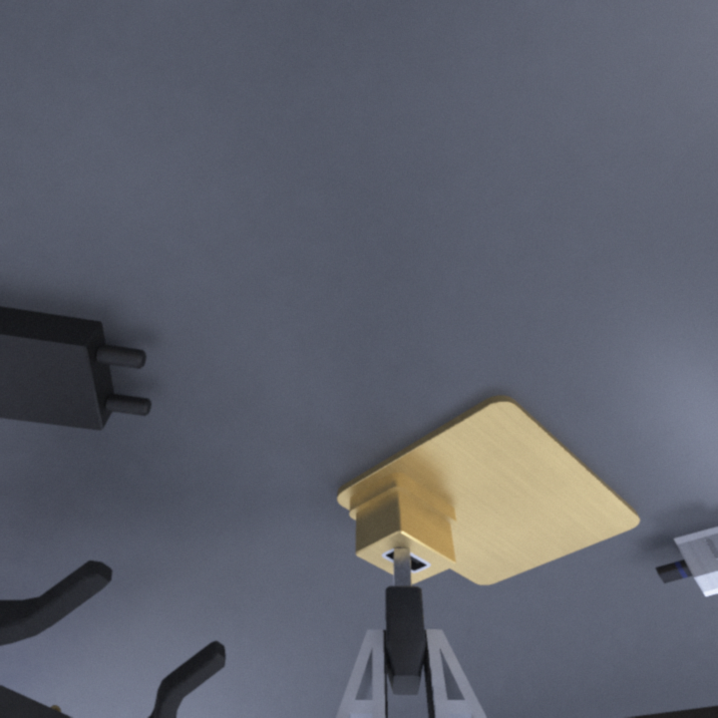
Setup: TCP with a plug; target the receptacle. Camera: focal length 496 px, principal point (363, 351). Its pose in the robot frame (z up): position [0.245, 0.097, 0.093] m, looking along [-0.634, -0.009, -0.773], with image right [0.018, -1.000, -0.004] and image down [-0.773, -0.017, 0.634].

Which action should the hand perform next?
Turn the plug 43° anticlockwise, as seen from its rear end. Shift the plug 1.4 mm to the right and 1.7 mm away from the viewer. Then guide it straight in.

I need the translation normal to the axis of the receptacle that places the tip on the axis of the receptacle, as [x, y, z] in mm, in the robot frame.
[-1.6, -1.6, 0.0]

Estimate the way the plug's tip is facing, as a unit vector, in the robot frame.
[-0.03, -0.02, -1.00]

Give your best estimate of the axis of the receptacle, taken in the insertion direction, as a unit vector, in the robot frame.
[0.00, 0.00, -1.00]
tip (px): (401, 559)
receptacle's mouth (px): (406, 560)
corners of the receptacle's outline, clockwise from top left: (384, 555), (398, 548), (427, 565), (414, 571)
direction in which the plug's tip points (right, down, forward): [0.03, -0.61, 0.79]

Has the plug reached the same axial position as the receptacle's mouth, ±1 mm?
yes
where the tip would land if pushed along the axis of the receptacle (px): (401, 557)
